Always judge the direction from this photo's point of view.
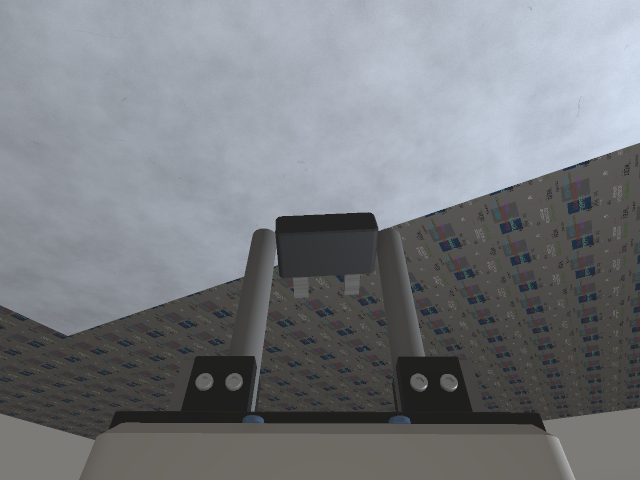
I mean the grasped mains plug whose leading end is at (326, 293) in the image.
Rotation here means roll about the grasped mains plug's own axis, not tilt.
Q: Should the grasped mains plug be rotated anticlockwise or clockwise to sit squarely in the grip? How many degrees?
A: Clockwise, 5°
